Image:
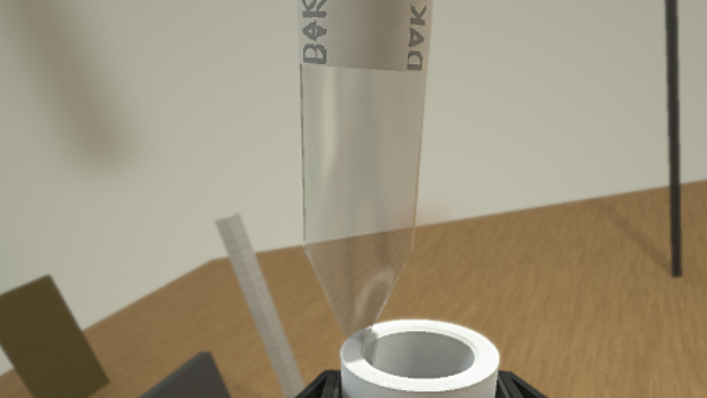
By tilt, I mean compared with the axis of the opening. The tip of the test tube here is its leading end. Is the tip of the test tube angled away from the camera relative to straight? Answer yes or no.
yes
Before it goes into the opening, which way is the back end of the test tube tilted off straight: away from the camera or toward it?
The back end is tilted 2° toward the camera.
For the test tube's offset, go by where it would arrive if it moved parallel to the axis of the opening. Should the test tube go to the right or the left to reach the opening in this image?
The right
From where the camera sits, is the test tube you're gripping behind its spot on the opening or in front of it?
Behind
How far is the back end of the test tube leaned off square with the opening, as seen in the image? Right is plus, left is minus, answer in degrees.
3°
